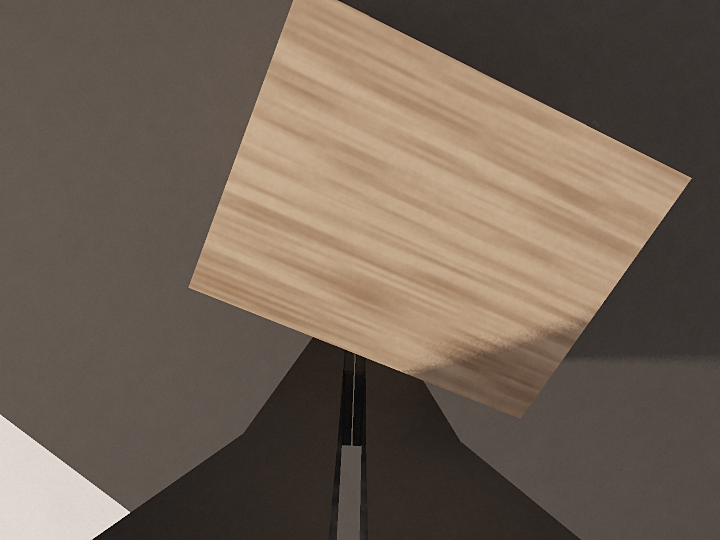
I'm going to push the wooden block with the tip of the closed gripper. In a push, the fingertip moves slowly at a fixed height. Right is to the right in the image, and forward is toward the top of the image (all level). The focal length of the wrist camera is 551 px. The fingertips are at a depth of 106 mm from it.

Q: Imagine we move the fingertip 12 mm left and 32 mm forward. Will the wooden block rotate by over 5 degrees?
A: Yes

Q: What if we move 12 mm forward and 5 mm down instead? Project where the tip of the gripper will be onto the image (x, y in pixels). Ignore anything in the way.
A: (355, 295)
